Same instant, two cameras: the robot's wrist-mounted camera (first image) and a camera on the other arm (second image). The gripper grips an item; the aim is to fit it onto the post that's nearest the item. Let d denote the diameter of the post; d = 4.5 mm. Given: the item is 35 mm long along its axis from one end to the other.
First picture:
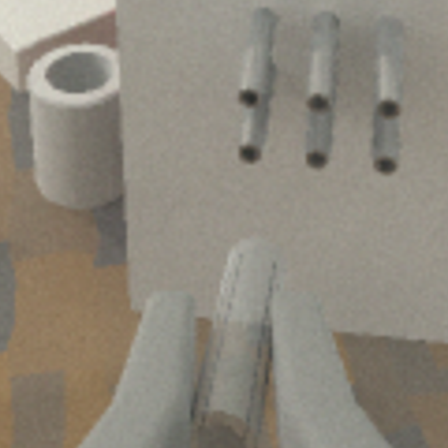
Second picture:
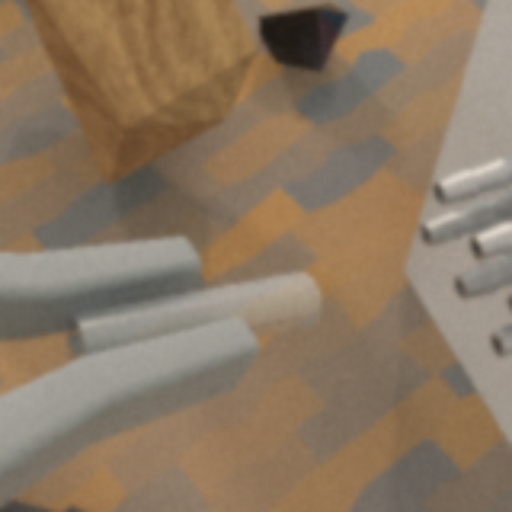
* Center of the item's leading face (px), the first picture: (257, 263)
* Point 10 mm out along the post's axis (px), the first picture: (241, 201)
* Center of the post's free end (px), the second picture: (425, 234)
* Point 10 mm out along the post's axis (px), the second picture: (364, 255)
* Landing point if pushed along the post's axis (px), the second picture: (436, 254)
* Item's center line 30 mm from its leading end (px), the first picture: (227, 413)
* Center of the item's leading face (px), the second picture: (307, 298)
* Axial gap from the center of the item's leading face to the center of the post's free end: 21 mm
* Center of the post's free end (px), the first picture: (249, 153)

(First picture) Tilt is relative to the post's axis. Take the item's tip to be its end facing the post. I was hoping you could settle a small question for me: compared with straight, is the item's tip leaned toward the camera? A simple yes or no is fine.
No
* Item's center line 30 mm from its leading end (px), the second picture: (110, 337)
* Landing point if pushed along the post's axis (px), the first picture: (272, 158)

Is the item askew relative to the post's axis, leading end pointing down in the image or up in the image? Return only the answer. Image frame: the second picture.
Down

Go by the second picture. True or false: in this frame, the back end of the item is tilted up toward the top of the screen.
True
